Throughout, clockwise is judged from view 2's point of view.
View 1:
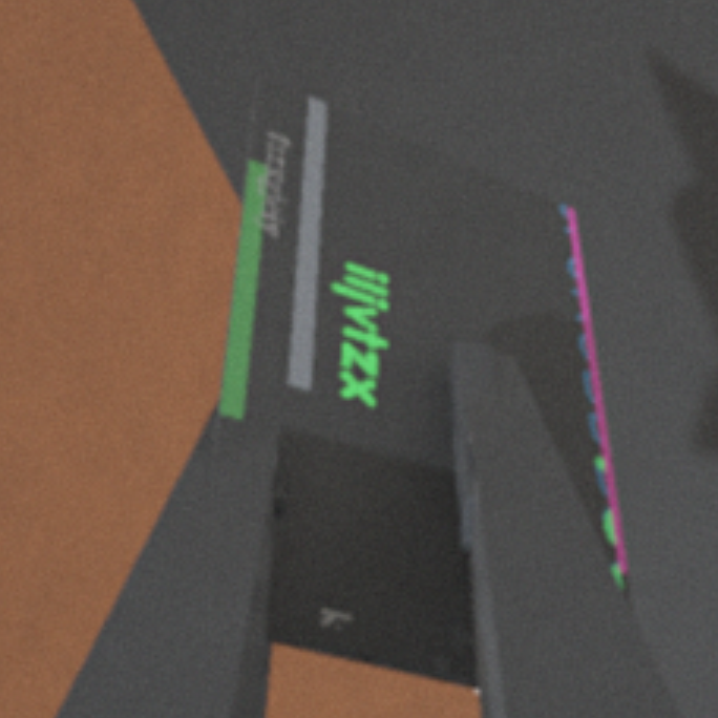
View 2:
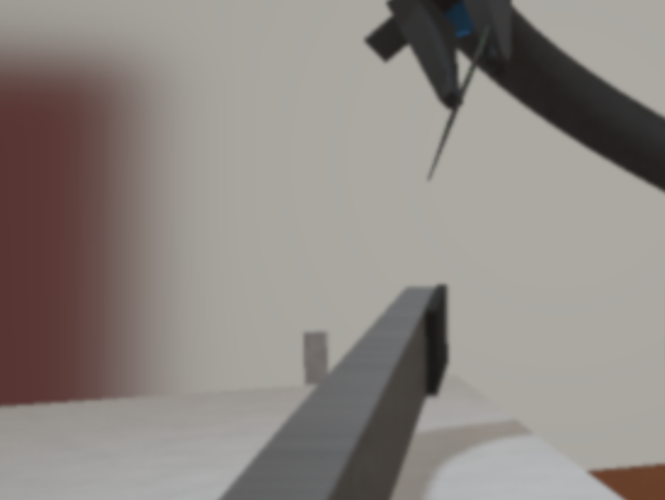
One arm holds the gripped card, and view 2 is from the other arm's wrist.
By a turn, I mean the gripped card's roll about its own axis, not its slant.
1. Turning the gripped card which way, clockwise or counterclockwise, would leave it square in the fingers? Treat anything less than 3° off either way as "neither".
clockwise
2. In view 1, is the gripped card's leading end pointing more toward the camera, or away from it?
away
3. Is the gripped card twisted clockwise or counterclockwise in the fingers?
counterclockwise
